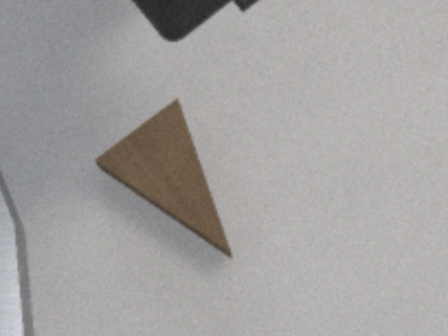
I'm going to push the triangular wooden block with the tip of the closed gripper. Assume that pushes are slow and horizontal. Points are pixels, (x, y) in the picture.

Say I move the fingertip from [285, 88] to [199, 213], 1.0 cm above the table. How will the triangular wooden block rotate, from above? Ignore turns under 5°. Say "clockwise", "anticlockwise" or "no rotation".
clockwise
